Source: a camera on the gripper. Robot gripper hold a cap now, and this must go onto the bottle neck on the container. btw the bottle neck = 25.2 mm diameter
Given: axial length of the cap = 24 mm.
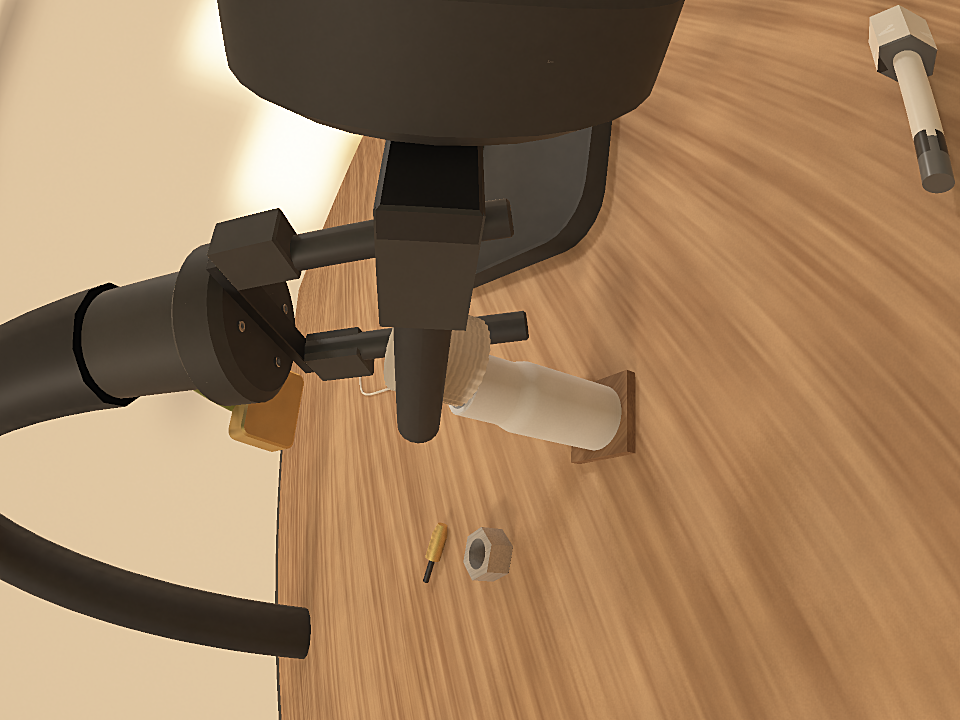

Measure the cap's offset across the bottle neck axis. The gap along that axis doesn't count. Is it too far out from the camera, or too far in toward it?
Too far in toward the camera, 12.9 mm.
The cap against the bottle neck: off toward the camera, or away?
toward the camera
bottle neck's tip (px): [462, 381]
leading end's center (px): [466, 362]
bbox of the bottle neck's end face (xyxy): [447, 350, 479, 413]
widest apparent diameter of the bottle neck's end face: 65 px
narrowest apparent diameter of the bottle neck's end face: 28 px
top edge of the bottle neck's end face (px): [471, 350]
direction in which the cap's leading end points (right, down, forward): [0.86, 0.26, 0.45]
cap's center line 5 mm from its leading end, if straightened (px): [453, 358]
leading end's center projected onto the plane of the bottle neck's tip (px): [483, 367]
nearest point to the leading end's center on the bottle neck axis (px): [446, 377]
